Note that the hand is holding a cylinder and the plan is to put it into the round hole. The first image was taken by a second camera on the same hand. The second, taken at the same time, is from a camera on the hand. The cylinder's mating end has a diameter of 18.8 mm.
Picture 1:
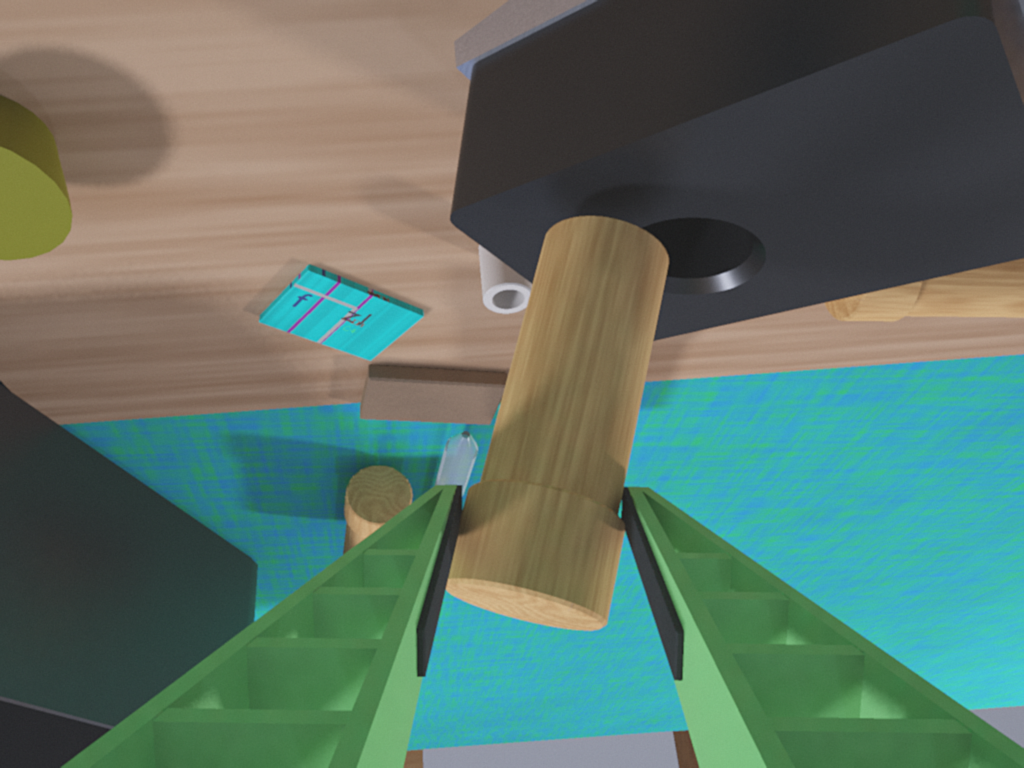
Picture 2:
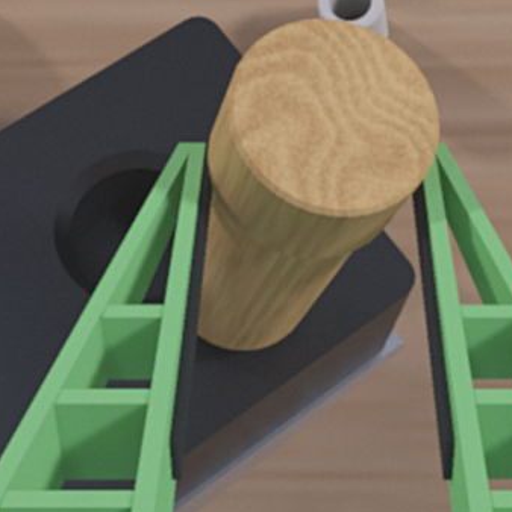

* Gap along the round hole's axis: 6.3 mm
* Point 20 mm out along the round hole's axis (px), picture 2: (134, 169)

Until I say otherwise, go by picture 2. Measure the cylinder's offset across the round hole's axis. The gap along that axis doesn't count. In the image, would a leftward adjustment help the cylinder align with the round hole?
Yes

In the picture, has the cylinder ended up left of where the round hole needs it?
No
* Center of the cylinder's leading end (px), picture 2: (240, 281)
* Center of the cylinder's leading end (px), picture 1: (605, 254)
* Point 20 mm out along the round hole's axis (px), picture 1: (687, 371)
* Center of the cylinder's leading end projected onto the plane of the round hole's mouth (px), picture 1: (608, 218)
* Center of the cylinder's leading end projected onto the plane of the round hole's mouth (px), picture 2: (239, 296)

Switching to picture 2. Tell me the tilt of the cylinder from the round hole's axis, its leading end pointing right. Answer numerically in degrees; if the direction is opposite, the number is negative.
-8

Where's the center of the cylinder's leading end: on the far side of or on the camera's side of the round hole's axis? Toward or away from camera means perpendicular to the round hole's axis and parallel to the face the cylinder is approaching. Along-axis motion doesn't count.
Camera's side
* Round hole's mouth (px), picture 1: (690, 258)
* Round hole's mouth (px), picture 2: (139, 226)
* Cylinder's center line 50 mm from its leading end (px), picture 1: (529, 582)

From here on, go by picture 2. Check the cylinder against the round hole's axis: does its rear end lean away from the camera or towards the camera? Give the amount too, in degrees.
Towards, 1 degree
